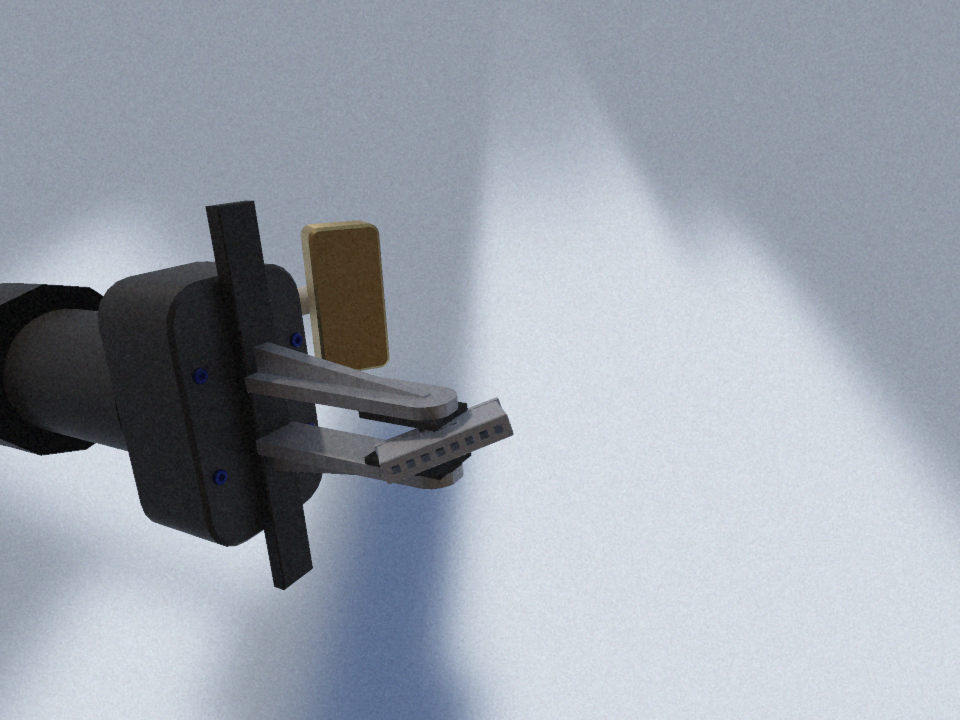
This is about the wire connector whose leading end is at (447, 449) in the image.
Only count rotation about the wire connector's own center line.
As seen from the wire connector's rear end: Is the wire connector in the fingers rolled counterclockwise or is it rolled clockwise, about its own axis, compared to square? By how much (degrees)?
Clockwise, 14°

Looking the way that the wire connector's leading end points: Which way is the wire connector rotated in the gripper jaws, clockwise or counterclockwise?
Clockwise

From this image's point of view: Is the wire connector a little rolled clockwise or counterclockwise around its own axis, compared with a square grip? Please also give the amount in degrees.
Counterclockwise, 14°

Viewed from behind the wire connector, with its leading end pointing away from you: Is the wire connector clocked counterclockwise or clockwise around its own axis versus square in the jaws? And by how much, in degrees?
Clockwise, 14°
